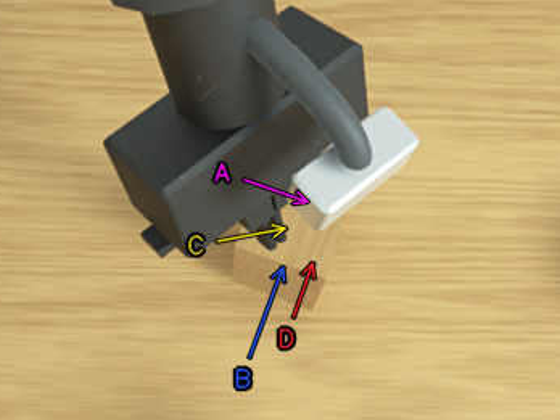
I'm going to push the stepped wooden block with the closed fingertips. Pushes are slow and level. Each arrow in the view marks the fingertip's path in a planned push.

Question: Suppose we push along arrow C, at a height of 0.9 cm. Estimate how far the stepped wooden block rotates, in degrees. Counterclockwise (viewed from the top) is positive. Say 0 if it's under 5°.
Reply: -33
